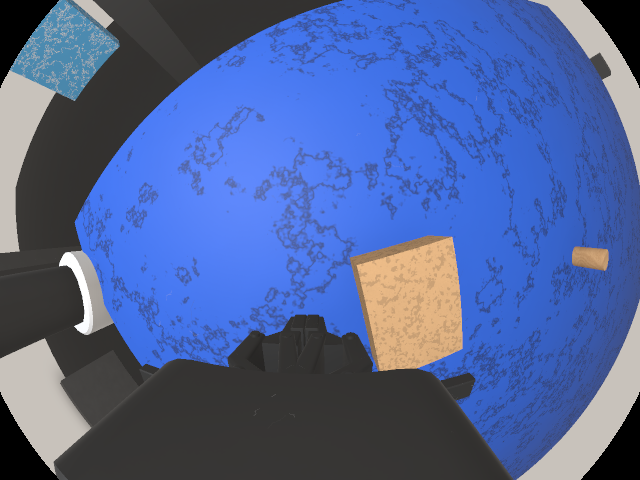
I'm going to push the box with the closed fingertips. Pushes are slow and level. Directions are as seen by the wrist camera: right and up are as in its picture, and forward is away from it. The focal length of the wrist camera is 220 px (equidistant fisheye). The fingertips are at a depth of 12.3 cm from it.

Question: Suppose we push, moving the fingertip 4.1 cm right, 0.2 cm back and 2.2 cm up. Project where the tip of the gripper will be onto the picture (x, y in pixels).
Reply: (377, 297)

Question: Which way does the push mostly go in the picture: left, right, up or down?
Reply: right

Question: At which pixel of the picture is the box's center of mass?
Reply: (409, 306)

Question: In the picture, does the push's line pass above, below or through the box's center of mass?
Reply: Above it

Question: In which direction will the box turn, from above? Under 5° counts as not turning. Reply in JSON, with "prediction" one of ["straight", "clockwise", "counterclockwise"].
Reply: {"prediction": "clockwise"}

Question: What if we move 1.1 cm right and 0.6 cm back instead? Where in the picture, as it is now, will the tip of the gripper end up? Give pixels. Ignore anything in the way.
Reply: (327, 336)
